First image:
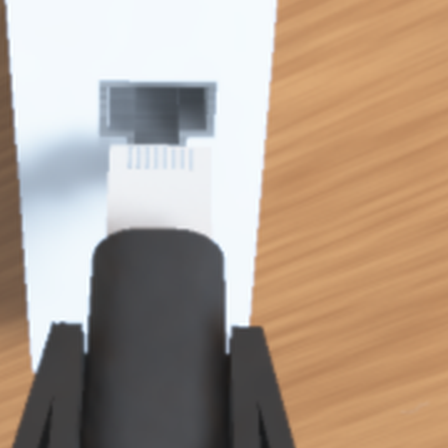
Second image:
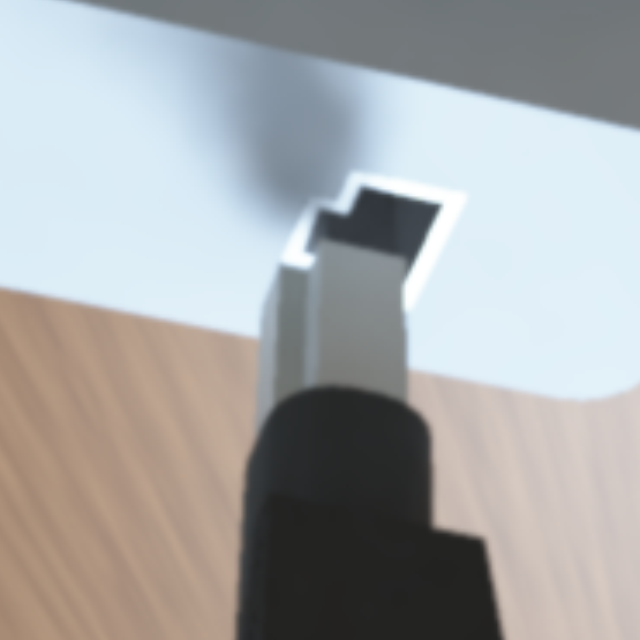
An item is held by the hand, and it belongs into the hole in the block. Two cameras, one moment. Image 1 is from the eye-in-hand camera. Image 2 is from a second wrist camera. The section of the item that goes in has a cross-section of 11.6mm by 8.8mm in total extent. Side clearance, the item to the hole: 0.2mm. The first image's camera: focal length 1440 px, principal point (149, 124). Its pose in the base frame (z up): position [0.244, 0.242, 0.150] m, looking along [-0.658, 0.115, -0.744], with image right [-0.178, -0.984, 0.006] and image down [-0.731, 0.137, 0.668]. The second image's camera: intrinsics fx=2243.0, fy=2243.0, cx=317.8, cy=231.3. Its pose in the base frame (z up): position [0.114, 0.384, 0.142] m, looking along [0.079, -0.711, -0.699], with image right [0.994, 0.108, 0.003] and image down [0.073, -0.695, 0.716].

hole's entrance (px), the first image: (157, 109)
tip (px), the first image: (160, 164)
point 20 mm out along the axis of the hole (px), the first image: (159, 231)
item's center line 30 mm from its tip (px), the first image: (156, 373)
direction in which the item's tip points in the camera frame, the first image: [0.02, -0.69, 0.72]
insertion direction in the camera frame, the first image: [-0.01, -0.67, 0.74]
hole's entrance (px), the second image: (379, 245)
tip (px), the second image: (340, 299)
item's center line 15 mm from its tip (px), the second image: (337, 451)
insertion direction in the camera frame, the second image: [0.00, -0.72, 0.70]
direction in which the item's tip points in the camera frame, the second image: [0.02, -0.69, 0.72]
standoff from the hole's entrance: 6 mm
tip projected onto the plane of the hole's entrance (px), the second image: (339, 239)
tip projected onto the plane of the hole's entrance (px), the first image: (159, 128)
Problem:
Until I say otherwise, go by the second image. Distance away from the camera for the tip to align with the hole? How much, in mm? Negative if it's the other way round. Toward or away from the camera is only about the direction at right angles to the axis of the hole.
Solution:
1
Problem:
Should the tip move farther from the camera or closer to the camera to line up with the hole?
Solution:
farther
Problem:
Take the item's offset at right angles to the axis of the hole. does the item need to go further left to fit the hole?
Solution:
no
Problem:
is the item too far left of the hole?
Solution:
yes
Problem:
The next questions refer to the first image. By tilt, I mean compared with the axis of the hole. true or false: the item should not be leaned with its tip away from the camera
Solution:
false
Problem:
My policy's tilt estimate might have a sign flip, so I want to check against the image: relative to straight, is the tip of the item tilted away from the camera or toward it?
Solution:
The tip is tilted toward the camera.
